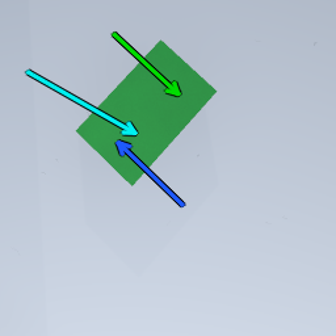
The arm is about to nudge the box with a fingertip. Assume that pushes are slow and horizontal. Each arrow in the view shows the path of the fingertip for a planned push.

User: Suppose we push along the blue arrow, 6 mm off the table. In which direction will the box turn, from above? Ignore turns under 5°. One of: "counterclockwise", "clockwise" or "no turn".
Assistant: clockwise
